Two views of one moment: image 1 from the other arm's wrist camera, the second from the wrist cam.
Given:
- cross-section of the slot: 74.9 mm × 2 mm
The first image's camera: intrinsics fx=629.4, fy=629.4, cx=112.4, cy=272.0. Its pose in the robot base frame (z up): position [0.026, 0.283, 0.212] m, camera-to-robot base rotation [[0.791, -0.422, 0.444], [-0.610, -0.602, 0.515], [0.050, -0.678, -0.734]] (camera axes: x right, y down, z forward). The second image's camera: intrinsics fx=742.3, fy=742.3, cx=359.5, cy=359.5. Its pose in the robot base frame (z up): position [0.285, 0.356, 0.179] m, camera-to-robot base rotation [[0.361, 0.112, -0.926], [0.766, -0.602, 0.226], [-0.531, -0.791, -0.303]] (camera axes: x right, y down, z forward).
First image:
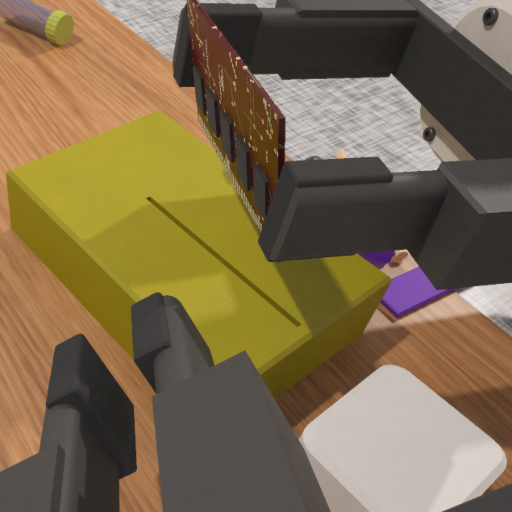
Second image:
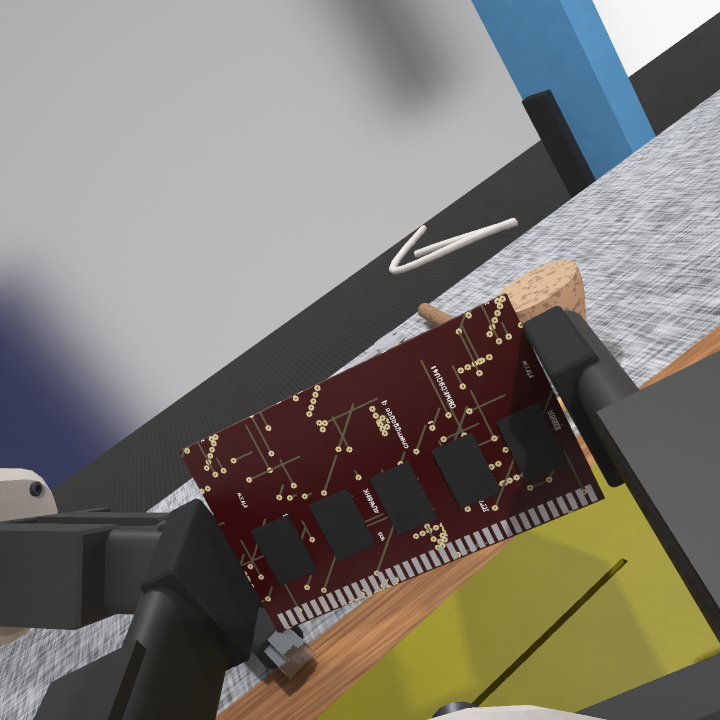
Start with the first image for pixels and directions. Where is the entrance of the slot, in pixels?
[217, 255]

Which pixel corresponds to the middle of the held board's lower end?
[235, 182]

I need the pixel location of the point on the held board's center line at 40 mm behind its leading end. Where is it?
[228, 62]

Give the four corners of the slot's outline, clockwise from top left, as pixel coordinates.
[147, 200], [152, 198], [298, 321], [294, 324]

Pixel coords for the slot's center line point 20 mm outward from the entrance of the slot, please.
[227, 212]

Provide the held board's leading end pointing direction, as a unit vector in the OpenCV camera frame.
[0.18, 0.69, 0.70]

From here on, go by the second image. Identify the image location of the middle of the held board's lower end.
[434, 567]

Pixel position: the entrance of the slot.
[508, 672]

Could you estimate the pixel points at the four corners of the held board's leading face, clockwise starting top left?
[286, 627], [596, 499], [598, 502], [284, 631]

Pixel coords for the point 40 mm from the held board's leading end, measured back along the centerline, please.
[346, 397]

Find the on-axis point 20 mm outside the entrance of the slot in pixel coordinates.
[464, 609]

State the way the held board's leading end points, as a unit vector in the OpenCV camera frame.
[0.45, 0.89, 0.11]

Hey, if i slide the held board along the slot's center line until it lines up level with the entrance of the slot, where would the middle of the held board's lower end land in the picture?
[508, 672]

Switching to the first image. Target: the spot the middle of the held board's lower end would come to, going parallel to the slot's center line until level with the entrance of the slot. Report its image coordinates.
[217, 255]

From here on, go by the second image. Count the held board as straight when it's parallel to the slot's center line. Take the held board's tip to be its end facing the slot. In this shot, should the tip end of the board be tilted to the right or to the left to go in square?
It should be tilted to the right.

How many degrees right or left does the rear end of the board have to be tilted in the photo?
8° left.

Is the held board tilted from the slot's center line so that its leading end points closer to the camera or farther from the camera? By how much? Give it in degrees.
Closer, 11 degrees

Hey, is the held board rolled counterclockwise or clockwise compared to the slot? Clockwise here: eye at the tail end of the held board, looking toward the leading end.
Clockwise

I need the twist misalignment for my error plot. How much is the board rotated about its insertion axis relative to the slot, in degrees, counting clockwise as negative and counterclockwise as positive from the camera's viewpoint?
-27°
